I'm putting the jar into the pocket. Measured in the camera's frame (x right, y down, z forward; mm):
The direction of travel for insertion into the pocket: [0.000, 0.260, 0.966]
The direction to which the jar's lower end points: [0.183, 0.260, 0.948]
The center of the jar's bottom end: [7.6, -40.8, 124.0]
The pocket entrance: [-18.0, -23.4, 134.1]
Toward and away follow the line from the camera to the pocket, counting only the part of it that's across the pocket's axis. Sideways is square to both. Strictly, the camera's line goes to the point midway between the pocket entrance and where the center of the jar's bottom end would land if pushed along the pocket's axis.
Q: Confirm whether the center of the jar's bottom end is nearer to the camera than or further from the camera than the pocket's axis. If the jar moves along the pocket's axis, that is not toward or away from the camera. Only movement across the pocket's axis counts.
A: further

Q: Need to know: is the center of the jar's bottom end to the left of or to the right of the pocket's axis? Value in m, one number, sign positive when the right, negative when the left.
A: 0.0266

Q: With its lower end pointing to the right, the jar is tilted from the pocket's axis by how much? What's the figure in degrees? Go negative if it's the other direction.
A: 10

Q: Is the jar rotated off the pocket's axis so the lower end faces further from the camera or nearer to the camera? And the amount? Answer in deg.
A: nearer, 1°
